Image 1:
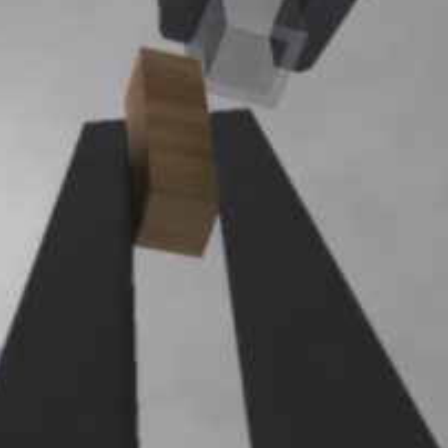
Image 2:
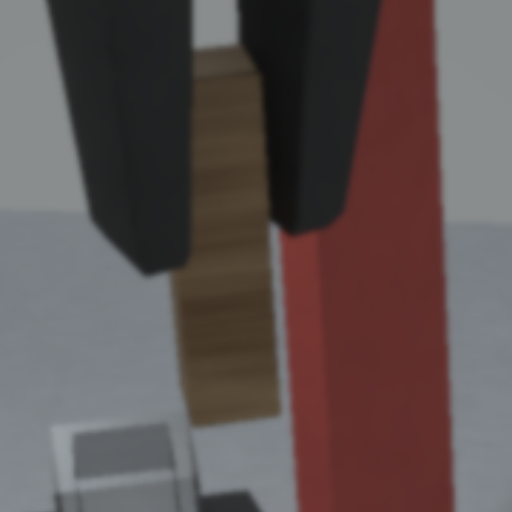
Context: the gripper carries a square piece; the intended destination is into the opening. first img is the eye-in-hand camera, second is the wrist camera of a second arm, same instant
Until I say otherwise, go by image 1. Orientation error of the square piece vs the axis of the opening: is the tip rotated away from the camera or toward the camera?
Away
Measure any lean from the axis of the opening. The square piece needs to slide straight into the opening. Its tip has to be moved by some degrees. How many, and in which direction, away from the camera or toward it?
2 degrees, toward the camera.
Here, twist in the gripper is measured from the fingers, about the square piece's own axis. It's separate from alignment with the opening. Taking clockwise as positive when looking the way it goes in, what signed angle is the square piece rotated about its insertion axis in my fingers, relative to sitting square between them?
19°
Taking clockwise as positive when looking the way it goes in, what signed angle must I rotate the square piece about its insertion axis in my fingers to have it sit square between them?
-19°
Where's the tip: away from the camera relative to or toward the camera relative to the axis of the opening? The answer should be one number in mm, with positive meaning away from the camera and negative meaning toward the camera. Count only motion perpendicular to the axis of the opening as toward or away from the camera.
+0.4
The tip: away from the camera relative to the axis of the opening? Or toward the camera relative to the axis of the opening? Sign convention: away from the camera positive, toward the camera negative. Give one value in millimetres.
+0.4
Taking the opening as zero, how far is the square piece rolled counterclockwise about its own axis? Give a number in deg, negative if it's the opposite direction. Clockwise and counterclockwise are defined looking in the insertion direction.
+2
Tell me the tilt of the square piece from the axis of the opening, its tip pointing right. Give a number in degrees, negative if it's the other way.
-1
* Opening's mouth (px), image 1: (248, 61)
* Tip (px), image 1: (162, 78)
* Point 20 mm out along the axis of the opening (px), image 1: (265, 154)
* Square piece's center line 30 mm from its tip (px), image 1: (177, 222)
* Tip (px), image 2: (229, 402)
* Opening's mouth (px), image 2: (122, 450)
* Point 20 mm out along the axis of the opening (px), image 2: (96, 227)
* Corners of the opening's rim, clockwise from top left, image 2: (71, 433), (167, 422), (175, 468), (74, 480)
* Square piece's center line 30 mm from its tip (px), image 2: (202, 67)
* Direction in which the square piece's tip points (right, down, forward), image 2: [0.07, 0.87, 0.48]
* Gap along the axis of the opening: 0.7 mm
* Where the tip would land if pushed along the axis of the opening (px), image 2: (230, 410)
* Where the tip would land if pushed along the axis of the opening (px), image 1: (162, 75)
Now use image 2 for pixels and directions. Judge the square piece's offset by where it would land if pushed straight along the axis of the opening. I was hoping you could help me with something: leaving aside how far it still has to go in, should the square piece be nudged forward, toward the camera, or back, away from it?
forward
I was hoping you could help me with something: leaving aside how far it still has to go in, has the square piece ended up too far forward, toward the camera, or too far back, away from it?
back
